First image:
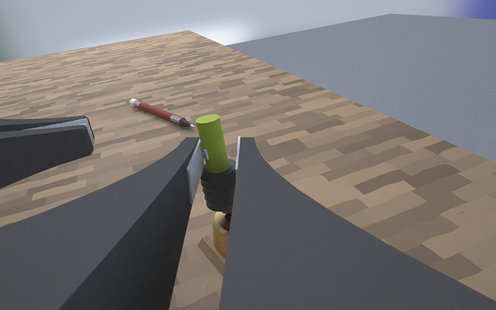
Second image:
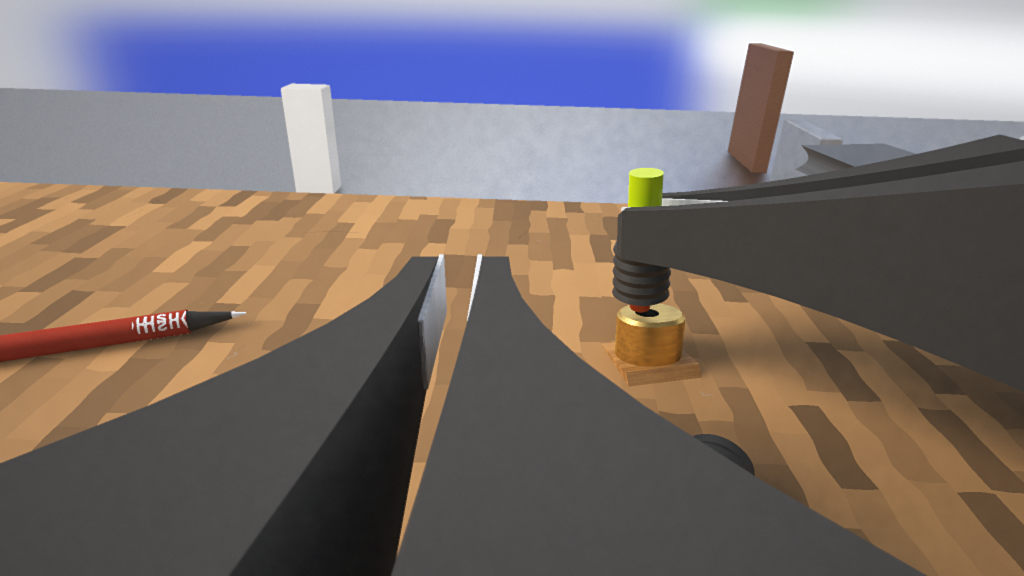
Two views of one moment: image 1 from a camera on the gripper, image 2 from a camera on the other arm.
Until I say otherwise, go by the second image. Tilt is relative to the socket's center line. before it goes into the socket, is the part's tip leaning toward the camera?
no
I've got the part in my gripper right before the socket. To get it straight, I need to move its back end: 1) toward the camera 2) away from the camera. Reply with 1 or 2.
2
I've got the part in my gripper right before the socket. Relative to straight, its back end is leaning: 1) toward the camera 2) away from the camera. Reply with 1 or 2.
1
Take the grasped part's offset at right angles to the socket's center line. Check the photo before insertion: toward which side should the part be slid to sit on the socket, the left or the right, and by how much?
The right, 2.3 mm
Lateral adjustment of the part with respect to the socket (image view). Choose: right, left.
Right
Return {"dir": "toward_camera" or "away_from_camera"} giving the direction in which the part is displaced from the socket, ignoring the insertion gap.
{"dir": "toward_camera"}
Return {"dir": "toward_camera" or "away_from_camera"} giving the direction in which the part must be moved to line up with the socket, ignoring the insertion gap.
{"dir": "away_from_camera"}
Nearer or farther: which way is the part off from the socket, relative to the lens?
Nearer
